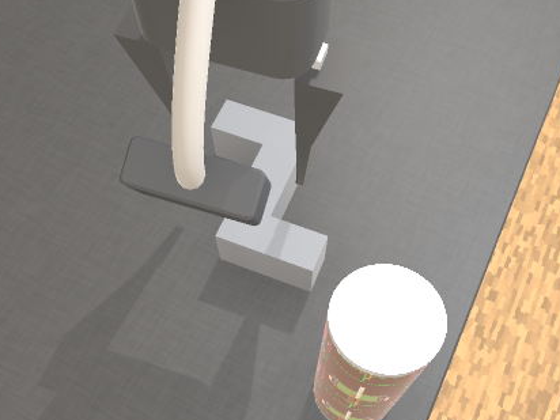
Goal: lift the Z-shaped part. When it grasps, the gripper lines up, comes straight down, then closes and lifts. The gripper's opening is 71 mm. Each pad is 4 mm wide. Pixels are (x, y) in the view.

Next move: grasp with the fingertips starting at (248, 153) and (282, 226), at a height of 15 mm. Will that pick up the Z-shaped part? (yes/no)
no
